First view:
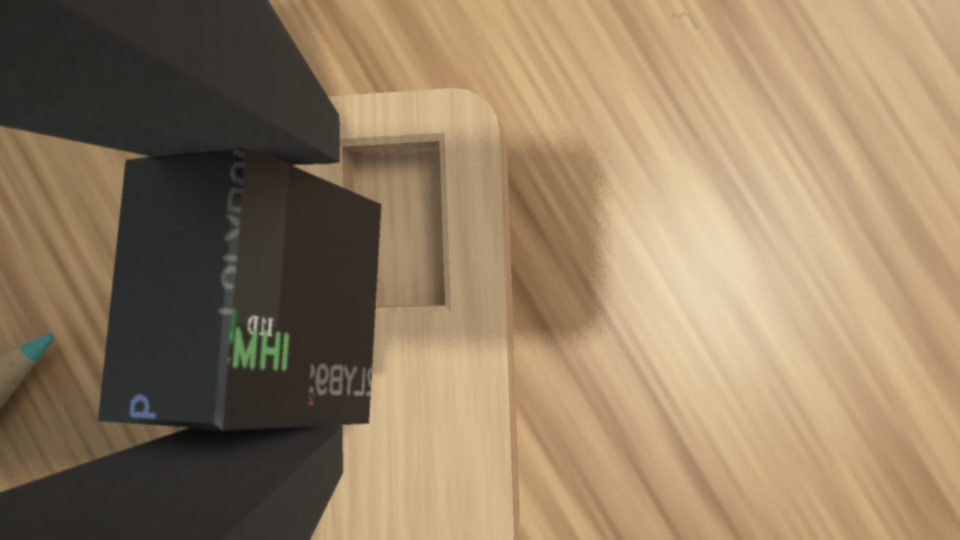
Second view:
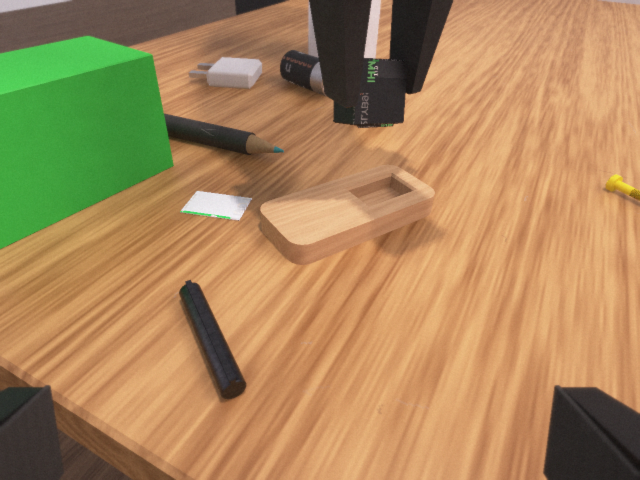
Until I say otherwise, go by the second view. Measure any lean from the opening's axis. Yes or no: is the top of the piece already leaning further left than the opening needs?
yes

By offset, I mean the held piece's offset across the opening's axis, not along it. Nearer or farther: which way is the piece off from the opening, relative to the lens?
Nearer

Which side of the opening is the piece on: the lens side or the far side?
the lens side

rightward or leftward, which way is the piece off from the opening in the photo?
leftward

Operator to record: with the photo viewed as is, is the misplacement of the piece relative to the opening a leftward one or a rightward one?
Leftward

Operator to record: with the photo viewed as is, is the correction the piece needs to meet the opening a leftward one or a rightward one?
Rightward

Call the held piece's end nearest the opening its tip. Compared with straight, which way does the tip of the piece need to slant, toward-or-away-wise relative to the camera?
Away from the camera

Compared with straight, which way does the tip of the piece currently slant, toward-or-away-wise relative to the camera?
Toward the camera

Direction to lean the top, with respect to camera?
Toward the camera.
